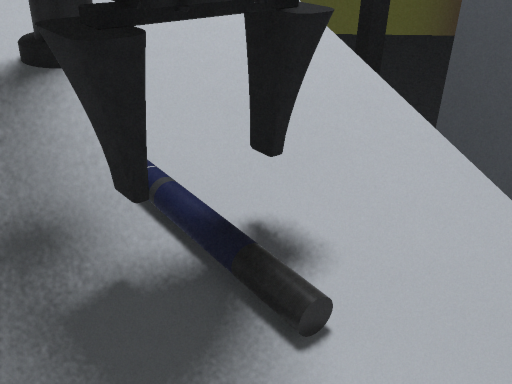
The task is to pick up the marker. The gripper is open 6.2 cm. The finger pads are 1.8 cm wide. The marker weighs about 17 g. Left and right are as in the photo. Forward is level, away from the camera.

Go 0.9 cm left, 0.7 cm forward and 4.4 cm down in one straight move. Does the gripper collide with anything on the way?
Yes
